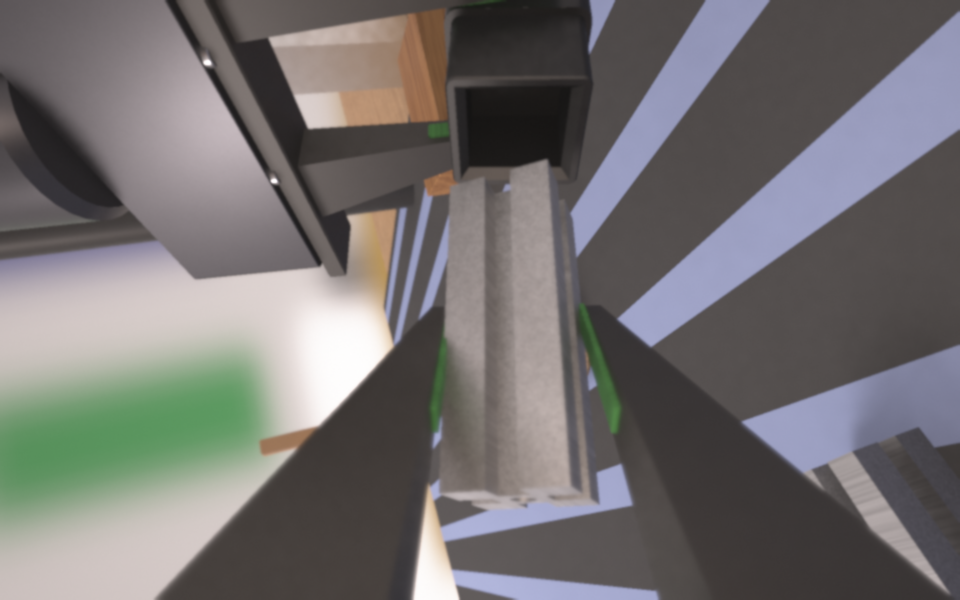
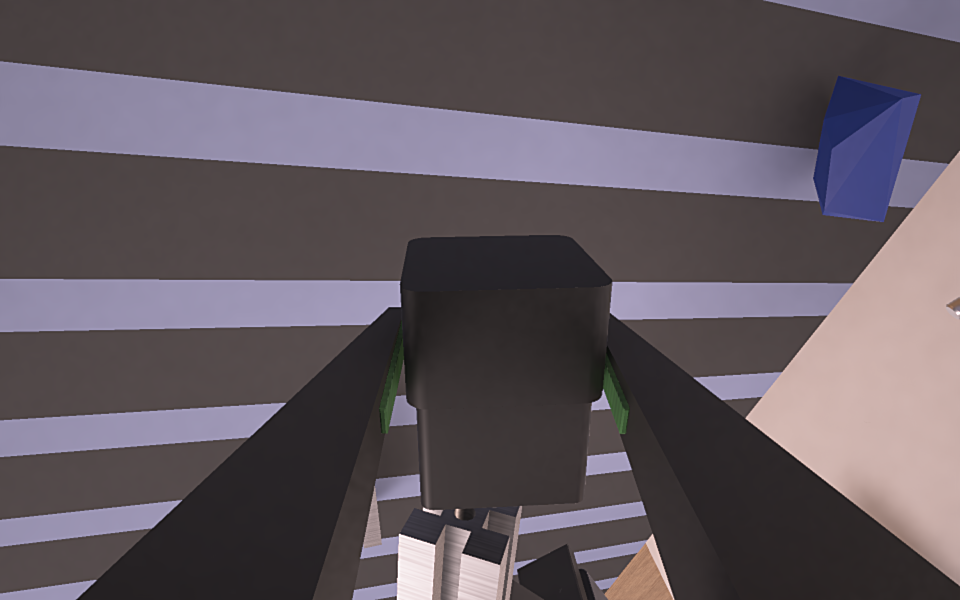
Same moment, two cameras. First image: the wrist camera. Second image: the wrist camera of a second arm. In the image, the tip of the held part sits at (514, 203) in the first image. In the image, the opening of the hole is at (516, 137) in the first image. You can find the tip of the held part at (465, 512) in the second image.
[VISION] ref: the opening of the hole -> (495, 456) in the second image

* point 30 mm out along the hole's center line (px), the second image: (494, 573)
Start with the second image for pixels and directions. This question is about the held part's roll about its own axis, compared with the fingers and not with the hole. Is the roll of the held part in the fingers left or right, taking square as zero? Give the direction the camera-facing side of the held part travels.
left
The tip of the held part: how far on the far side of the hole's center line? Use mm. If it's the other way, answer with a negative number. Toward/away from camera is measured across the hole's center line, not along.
-0.8
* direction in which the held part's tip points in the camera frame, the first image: [0.01, -0.88, 0.47]
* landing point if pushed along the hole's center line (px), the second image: (464, 459)
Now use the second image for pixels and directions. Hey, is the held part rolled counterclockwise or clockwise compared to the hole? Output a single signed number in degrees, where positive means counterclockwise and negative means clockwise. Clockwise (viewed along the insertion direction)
21
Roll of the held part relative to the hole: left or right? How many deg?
21 degrees left
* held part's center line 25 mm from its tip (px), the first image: (517, 310)
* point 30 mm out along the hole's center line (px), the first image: (517, 250)
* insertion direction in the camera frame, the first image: [0.04, -0.85, 0.53]
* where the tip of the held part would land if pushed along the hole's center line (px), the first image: (513, 159)
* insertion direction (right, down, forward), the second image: [-0.01, -0.94, -0.35]
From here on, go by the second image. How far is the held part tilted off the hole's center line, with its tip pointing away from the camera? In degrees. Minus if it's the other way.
-1
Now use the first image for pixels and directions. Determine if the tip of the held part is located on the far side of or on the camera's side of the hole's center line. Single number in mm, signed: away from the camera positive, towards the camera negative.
6.2
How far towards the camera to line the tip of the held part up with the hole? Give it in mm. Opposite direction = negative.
6.2
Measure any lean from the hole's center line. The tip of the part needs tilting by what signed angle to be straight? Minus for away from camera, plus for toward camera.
-4°
